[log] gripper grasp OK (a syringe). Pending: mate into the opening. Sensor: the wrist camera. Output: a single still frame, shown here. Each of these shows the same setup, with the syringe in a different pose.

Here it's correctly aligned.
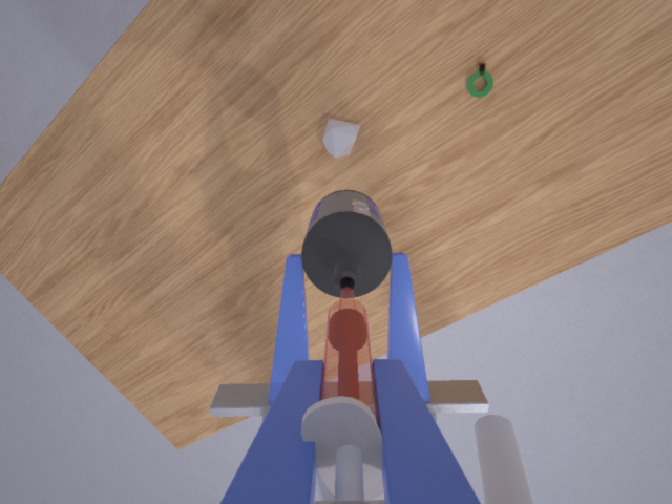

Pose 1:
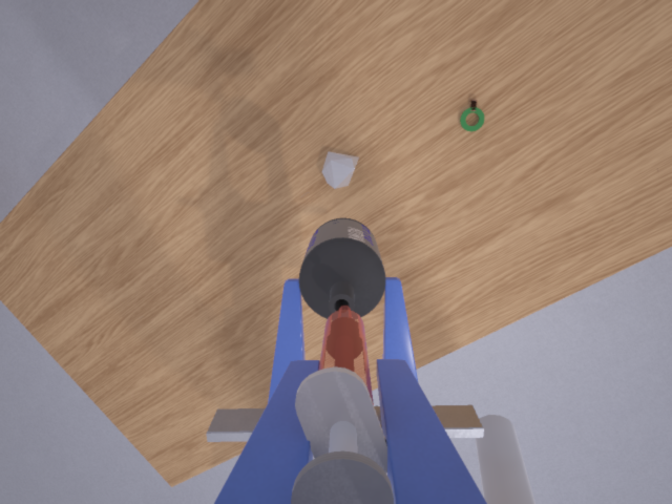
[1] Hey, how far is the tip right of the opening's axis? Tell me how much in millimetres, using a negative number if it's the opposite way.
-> 1.1
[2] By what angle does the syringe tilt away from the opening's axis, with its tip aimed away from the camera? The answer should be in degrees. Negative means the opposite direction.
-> 5.8
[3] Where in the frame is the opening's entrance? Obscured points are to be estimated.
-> (341, 306)

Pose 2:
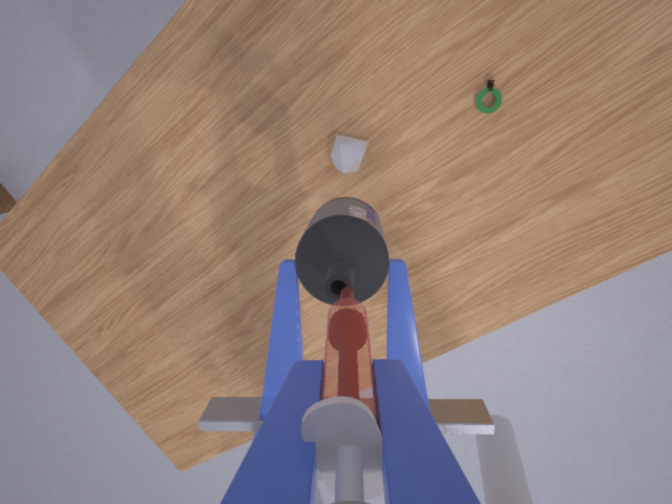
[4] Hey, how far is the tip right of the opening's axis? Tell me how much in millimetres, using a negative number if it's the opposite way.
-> 3.2
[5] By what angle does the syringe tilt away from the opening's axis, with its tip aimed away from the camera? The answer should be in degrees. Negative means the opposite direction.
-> -3.1
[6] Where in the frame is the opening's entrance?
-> (338, 287)

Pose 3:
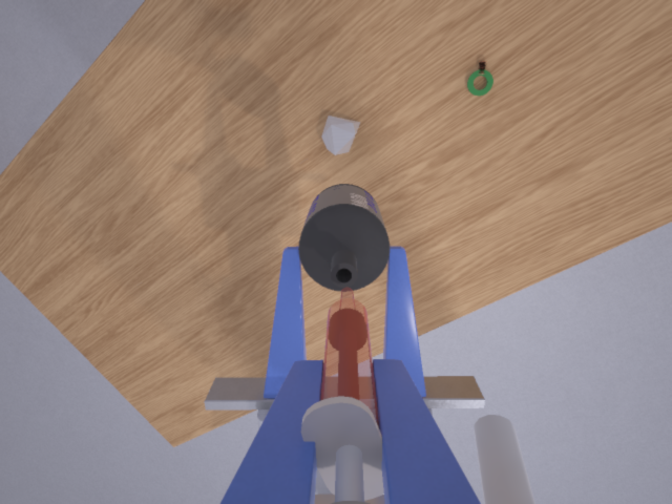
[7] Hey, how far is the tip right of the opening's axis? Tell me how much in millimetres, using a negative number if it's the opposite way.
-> 1.1
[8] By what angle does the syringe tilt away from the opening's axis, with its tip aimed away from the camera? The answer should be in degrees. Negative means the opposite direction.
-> 0.0
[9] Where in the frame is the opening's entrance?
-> (344, 275)

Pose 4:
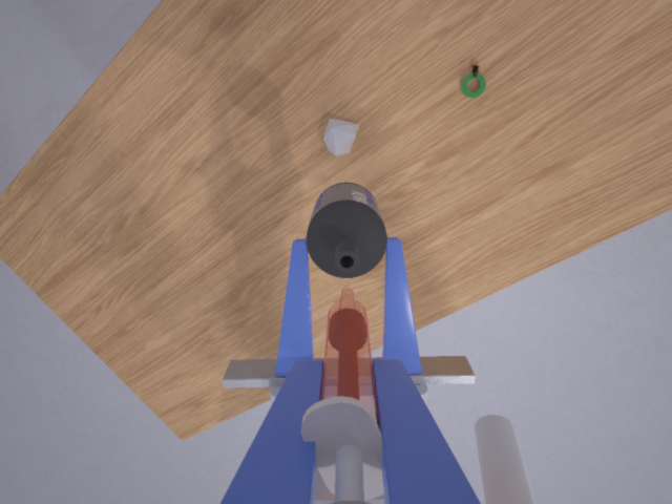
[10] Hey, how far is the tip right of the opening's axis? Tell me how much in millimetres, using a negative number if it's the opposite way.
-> 0.0
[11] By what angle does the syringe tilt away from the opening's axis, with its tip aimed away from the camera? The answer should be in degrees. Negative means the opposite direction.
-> 0.0
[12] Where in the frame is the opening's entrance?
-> (347, 261)

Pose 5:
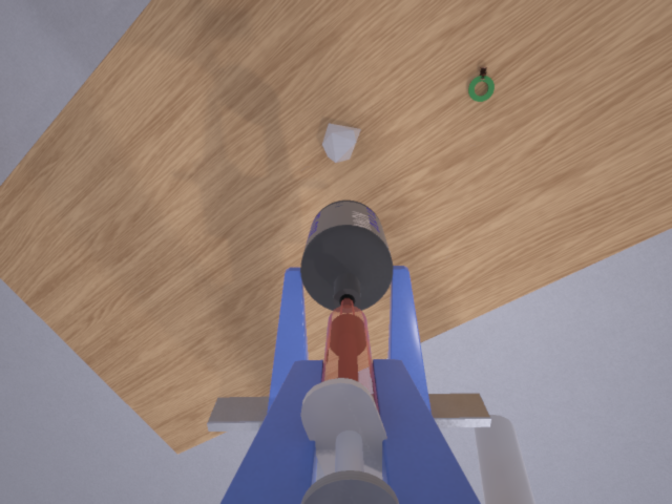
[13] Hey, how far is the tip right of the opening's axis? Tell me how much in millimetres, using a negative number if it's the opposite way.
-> 0.0
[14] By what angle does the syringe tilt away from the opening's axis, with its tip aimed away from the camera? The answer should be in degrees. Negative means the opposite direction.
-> 6.5
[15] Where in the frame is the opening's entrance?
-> (347, 301)

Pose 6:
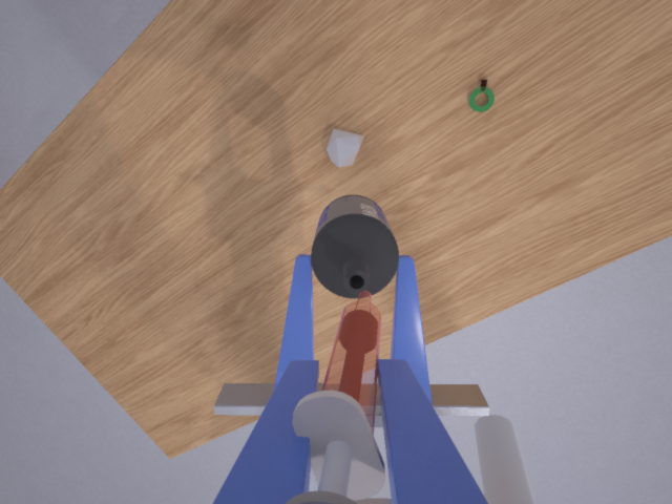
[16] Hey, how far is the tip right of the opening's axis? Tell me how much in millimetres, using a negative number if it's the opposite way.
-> 2.5
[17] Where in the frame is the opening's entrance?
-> (356, 282)

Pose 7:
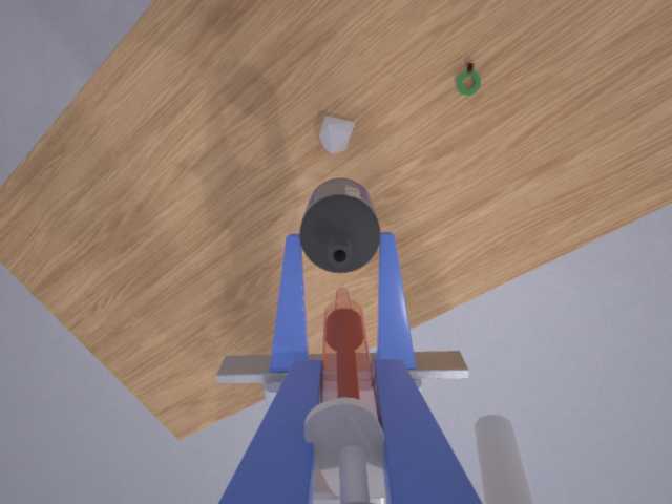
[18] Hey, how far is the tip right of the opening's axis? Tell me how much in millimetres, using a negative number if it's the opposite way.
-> 1.0
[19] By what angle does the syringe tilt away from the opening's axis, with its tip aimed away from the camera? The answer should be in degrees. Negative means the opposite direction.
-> -0.2
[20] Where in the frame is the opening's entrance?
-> (339, 256)
